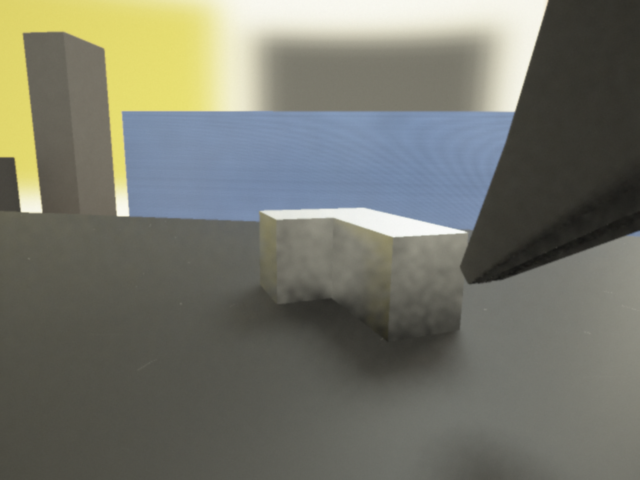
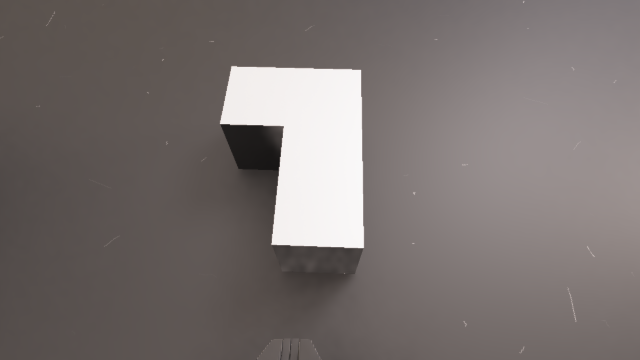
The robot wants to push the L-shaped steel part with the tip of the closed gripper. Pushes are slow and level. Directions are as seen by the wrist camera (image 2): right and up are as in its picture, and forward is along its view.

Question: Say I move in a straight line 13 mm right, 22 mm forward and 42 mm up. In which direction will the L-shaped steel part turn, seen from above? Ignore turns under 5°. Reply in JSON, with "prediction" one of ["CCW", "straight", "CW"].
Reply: {"prediction": "CCW"}
